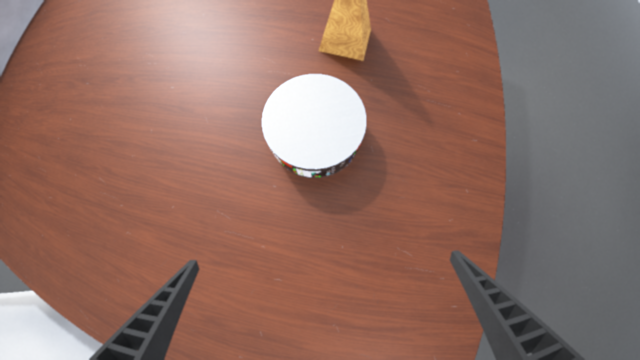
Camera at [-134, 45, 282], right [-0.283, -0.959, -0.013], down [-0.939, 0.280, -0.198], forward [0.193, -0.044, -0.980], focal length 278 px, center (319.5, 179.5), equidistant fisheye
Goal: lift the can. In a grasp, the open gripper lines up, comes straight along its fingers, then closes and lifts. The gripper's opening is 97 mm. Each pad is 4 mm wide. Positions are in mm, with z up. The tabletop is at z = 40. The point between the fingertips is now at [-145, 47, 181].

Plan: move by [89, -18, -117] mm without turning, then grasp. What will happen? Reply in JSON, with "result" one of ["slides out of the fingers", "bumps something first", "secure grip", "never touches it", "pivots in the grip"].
{"result": "secure grip"}

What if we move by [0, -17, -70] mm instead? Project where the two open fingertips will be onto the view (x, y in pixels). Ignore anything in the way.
[271, 247] and [425, 239]

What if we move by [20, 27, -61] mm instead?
[195, 233] and [353, 231]

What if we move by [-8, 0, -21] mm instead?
[222, 277] and [435, 268]

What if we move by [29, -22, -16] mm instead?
[241, 185] and [455, 177]
